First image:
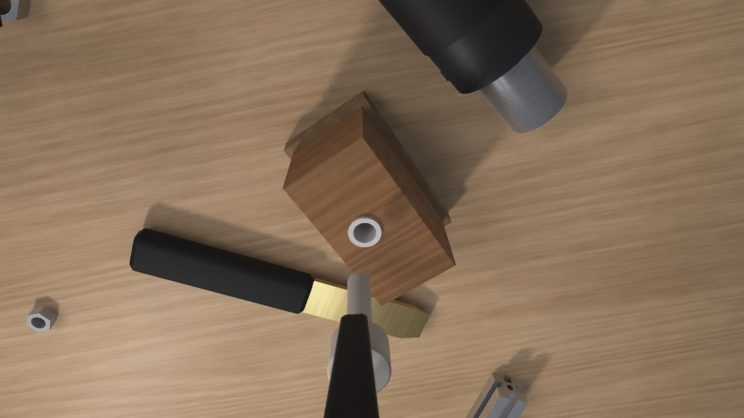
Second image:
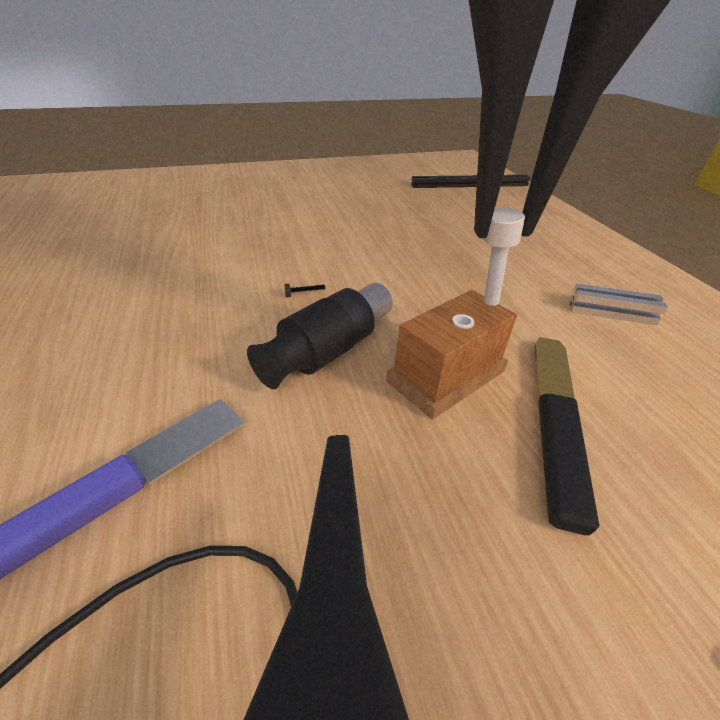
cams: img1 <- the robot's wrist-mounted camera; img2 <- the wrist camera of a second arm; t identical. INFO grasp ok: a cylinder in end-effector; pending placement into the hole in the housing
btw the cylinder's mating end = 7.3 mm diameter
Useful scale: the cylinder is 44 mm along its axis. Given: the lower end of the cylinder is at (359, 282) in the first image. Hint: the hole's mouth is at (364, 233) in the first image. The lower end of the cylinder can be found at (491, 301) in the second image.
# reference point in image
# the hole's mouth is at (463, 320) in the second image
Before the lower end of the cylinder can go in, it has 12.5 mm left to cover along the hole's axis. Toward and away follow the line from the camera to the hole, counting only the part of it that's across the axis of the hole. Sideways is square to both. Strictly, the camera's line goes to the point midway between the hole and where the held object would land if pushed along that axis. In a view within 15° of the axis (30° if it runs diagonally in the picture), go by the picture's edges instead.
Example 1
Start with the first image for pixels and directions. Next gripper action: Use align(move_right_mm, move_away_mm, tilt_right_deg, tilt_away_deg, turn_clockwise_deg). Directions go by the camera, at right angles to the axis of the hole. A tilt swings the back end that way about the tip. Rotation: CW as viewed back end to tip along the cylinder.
align(2.0, -11.0, 0, 6, 0)
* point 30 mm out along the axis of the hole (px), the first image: (366, 287)
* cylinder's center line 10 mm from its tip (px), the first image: (359, 299)
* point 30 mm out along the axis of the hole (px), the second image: (476, 267)
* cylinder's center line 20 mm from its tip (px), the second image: (497, 264)
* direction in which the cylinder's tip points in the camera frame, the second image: [0.08, 0.75, 0.66]
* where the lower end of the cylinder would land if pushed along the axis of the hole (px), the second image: (485, 322)
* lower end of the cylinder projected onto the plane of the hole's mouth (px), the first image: (359, 261)
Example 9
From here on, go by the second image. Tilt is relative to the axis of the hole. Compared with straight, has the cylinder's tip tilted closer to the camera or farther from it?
Farther from the camera.
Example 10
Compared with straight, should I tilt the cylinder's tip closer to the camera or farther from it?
Closer to the camera.
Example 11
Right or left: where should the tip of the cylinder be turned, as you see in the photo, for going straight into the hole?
left
